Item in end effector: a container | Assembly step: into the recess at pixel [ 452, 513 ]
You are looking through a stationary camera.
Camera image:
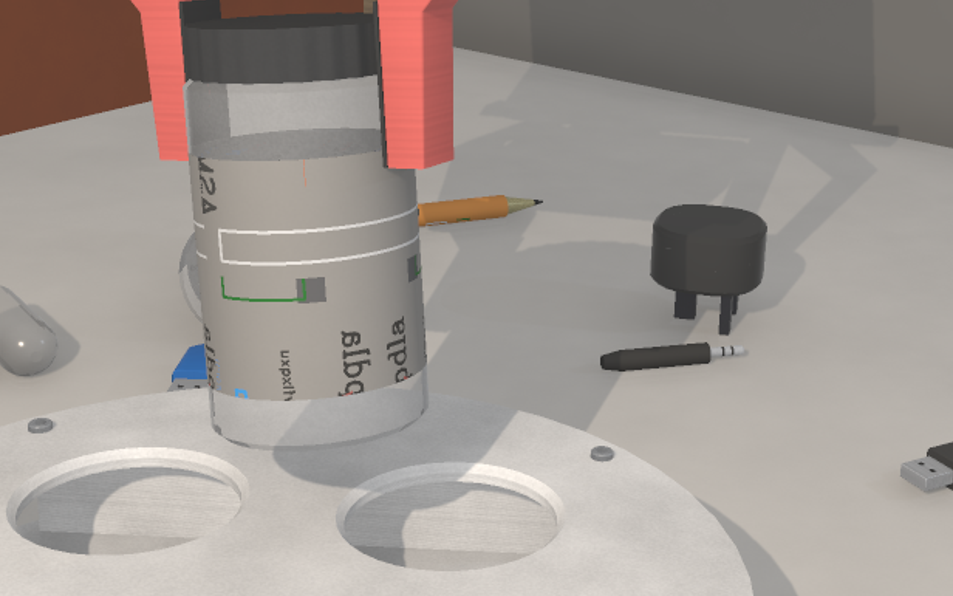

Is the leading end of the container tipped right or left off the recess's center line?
Right

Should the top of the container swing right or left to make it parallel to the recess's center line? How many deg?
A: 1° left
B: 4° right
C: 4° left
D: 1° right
B

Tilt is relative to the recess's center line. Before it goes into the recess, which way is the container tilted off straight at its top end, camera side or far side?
Far side

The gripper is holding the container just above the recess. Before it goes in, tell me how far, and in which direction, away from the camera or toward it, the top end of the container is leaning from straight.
8 degrees, away from the camera

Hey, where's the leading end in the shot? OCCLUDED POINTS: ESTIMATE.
(322, 419)

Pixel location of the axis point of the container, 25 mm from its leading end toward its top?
(315, 319)

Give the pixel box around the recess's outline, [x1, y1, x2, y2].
[344, 465, 557, 566]

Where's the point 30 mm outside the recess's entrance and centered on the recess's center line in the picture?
(454, 402)

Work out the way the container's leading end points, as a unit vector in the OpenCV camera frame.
[0.03, 0.98, 0.18]

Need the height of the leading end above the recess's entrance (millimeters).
24

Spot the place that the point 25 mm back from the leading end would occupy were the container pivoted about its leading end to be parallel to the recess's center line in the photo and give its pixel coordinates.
(322, 323)

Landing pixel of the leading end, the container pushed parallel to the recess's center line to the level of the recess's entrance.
(322, 509)

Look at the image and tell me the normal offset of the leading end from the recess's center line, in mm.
32
